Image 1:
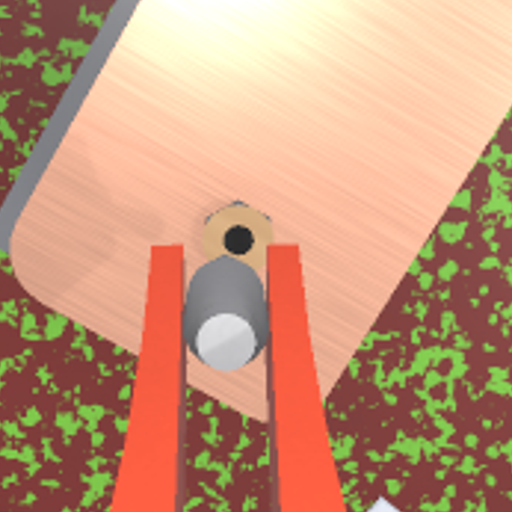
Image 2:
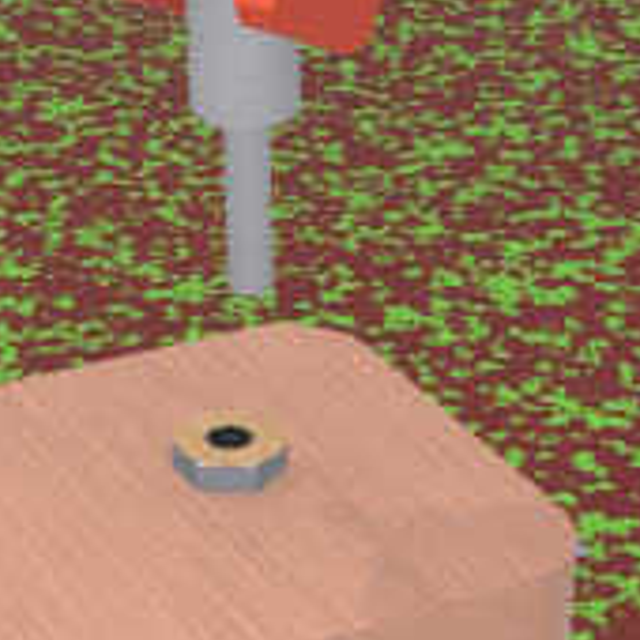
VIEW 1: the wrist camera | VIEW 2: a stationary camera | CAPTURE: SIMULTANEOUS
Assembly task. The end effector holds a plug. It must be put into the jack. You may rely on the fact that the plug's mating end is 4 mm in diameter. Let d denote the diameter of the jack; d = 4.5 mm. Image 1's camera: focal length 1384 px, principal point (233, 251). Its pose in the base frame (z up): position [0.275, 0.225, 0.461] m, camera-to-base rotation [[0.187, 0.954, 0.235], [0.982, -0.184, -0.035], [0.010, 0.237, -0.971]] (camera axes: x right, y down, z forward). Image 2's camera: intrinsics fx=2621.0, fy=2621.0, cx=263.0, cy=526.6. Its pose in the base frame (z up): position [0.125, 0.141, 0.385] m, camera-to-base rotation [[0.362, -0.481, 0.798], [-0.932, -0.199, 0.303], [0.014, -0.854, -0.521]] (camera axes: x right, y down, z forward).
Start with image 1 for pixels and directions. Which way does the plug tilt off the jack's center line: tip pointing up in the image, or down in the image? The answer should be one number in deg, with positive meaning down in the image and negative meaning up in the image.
4
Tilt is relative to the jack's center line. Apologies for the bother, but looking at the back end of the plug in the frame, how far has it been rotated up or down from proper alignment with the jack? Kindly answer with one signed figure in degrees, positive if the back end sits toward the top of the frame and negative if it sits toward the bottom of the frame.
+4°
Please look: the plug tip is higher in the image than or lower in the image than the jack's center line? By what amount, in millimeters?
Lower, 0.3 mm
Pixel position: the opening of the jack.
(238, 240)
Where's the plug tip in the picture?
(225, 268)
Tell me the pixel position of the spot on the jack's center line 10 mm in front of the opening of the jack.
(239, 256)
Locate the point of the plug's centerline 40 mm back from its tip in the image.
(226, 338)
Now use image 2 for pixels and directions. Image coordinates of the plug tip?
(250, 290)
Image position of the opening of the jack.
(229, 438)
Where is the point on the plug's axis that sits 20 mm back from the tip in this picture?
(245, 83)
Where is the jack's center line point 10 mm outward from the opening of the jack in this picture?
(230, 341)
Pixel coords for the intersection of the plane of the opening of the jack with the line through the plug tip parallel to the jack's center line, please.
(248, 442)
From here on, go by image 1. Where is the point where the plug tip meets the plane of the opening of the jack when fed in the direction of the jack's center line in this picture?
(225, 242)
